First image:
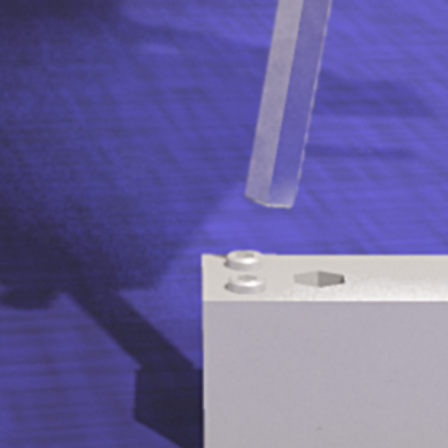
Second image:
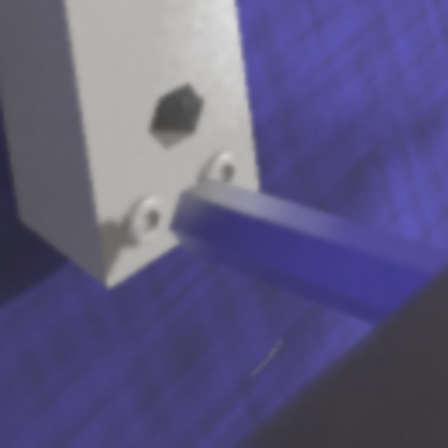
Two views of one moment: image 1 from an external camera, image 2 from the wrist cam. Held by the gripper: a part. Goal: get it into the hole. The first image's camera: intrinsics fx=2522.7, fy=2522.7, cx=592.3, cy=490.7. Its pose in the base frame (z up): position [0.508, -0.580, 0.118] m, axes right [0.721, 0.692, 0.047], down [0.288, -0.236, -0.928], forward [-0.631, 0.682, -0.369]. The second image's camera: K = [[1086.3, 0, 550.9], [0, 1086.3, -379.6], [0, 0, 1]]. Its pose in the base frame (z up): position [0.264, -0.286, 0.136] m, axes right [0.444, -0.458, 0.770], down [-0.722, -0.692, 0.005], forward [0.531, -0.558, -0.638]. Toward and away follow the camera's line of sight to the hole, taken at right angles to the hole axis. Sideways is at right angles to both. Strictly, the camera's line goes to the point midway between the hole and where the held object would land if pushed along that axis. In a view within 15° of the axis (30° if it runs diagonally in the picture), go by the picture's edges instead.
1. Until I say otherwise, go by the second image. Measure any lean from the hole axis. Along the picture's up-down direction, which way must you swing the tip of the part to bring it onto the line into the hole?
Upward
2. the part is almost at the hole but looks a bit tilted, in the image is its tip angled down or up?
its tip is angled down.
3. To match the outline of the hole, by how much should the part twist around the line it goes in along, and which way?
Anticlockwise, 8.4°.
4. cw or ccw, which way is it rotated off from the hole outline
cw
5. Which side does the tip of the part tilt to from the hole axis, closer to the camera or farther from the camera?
Farther
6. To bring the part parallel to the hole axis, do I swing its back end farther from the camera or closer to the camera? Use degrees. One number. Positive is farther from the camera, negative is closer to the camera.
7.2
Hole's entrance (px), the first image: [319, 279]
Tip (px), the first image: [269, 200]
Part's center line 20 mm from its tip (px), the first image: [296, 48]
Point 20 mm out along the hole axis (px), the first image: [320, 126]
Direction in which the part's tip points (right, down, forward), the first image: [-0.21, 0.91, 0.35]
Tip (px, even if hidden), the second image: [196, 213]
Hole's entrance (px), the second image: [177, 116]
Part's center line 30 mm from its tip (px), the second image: [372, 274]
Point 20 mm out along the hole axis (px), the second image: [281, 172]
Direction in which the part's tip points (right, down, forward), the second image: [-0.75, 0.16, 0.64]
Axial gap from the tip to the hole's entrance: 9 mm
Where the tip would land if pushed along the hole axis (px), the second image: [150, 184]
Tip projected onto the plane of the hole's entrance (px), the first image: [269, 269]
